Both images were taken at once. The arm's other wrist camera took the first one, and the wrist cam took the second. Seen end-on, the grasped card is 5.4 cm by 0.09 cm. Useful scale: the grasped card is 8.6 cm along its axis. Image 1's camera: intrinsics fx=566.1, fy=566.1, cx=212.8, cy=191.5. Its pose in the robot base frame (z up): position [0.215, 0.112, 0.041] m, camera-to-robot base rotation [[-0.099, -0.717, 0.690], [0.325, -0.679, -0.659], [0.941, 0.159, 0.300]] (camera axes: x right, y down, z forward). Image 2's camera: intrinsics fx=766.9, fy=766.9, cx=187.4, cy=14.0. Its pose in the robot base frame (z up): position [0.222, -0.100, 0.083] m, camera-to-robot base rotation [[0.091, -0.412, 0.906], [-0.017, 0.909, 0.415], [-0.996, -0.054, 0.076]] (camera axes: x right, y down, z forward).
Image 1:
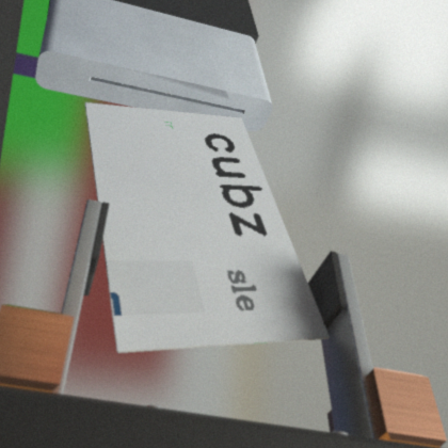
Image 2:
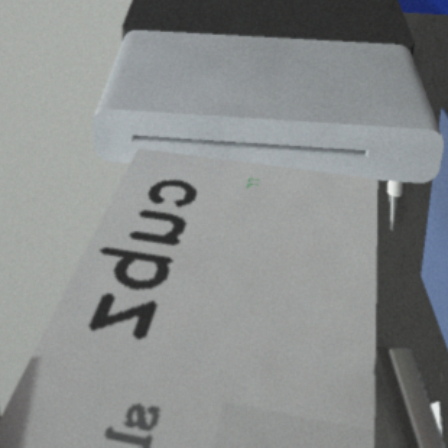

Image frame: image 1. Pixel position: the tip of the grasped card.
(167, 111)
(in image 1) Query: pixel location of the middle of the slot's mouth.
(170, 96)
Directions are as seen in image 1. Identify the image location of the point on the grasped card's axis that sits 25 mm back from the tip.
(181, 163)
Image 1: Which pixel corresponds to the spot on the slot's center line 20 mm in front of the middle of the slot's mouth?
(173, 134)
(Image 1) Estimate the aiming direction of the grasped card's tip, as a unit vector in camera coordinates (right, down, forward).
[-0.23, -0.73, 0.64]
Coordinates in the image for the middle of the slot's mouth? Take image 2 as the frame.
(248, 145)
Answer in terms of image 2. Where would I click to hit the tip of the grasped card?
(253, 164)
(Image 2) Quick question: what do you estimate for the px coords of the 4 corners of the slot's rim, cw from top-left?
(138, 136), (361, 151), (361, 155), (138, 140)
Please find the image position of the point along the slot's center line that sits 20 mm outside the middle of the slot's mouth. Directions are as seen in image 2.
(246, 199)
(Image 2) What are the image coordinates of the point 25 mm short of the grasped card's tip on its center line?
(234, 238)
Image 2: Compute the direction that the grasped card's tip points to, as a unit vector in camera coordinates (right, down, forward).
[0.23, -0.40, 0.89]
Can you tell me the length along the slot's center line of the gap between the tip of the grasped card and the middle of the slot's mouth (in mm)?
8
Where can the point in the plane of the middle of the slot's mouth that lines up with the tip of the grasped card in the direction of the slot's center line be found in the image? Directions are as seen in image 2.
(254, 144)
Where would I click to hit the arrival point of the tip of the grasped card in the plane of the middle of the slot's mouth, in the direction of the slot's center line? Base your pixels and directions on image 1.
(166, 96)
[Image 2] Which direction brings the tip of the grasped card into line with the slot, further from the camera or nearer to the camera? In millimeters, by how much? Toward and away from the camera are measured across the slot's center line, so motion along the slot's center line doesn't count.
1 mm further
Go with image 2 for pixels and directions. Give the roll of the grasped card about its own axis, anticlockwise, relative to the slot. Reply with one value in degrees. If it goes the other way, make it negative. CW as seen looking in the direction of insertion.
2
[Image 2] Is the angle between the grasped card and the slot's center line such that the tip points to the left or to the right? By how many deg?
8 degrees right
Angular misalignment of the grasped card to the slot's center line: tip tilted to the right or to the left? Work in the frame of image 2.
Right
